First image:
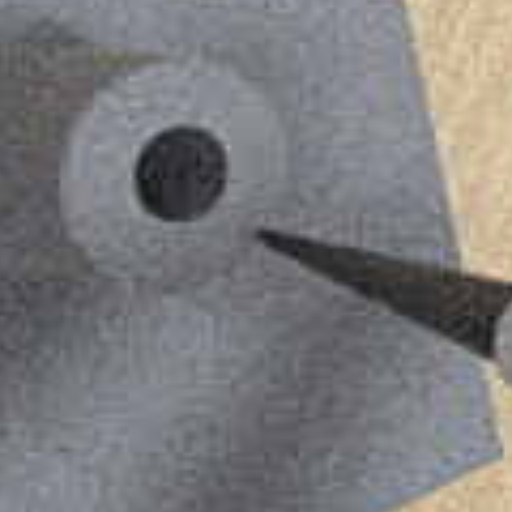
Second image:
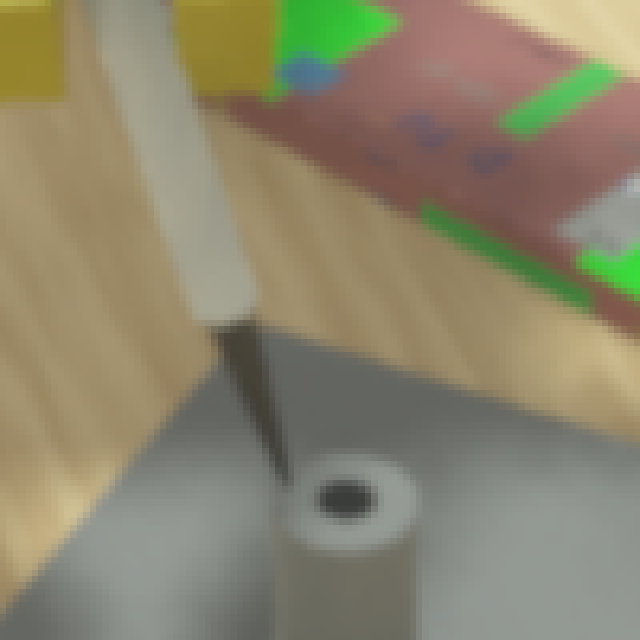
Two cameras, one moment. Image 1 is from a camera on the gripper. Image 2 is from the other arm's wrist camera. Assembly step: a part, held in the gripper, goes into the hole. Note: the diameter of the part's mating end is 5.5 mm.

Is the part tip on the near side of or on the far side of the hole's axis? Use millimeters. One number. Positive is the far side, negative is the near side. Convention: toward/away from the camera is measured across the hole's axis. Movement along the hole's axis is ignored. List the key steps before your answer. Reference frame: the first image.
The first image: tip at (263, 235), hole at (181, 174)
The second image: tip at (287, 485), hole at (346, 499)
Let g be the gap along the axis, d the offset away from the first image's camera, and s the offset downward in the first image
s ≈ 3.3 mm
In the first image it looks 5.8 mm out along the axis: 0.46 g + 0.89 d - 0.02 s = 5.8
In the second image it looks 1.5 mm out along the axis: 0.74 g - 0.39 d + 0.54 s = 1.5
Solving: g = 2.4 mm, d = 5.3 mm
So: 5.3

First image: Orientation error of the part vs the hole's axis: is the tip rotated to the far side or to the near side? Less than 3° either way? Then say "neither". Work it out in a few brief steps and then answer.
If it were straight, the part would be seen about 30° from end-on
It's seen about 42° from end-on
Its rear end leans 42 - 30 = 12° to the far side, so its tip points to the near side
So: Near side

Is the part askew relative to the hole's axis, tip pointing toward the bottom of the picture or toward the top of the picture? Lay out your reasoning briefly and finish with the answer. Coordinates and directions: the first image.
Tip at (263, 235)
20 mm back along its center line: (469, 309)
If it were straight, that would be at (431, 263)
The difference has a component of 41.4 px toward the bottom of the picture
At about 16.19 px/mm, that's 41.4 / 16.19 = 2.6 mm
Its rear end leans asin(2.6 / 20) = 7° that way, so its tip points toward the top of the picture
So: Up

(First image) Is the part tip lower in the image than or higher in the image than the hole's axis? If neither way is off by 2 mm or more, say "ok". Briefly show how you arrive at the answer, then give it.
Tip at (263, 235), hole at (181, 174)
Gap along the axis ≈ 2.5 mm
Pushed straight in, it lands at (244, 232)
Its miss has a component of 48.8 px toward the bottom of the picture
Scale that way ≈ 14.98 px/mm
Offset = 48.8 / 14.98 = 3.3 mm
So: Lower
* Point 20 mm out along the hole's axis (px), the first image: (344, 196)
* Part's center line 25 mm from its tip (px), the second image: (227, 308)
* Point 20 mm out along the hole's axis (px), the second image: (345, 355)
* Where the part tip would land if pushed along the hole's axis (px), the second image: (288, 502)
